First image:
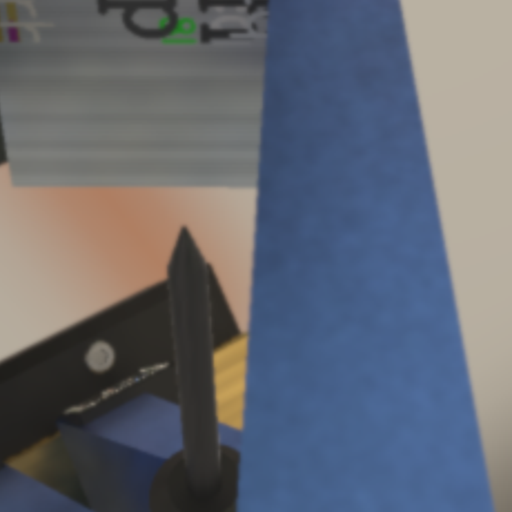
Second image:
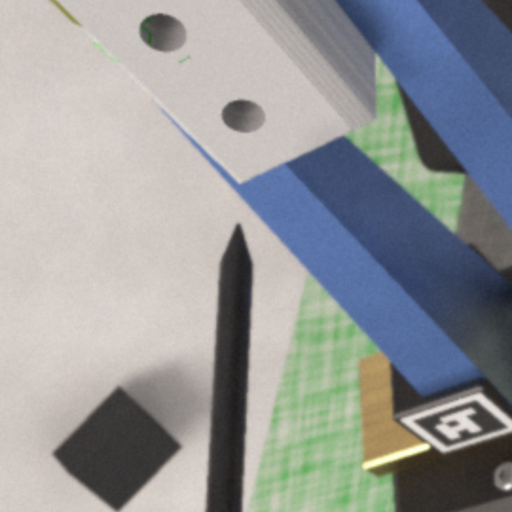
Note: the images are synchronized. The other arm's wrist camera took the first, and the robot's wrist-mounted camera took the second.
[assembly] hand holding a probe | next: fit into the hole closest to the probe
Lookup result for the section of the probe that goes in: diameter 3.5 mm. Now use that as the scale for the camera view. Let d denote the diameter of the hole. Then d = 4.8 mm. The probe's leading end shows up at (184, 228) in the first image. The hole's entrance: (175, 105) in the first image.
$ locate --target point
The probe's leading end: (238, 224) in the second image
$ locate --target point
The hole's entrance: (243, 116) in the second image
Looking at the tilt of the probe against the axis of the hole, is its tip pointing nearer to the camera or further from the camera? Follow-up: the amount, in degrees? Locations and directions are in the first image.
0°

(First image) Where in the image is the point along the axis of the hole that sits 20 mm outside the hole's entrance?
(186, 268)

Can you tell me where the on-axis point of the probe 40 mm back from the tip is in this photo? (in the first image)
(204, 490)

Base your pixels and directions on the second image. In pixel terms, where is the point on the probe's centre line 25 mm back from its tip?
(227, 432)

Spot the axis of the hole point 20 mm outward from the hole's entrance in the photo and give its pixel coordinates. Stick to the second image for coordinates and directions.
(237, 266)

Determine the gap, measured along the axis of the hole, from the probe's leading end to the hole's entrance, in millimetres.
15 mm

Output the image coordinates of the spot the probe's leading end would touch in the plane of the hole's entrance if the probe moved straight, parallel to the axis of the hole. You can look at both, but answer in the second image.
(243, 116)

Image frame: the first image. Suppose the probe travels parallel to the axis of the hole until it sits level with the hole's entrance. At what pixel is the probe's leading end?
(175, 105)
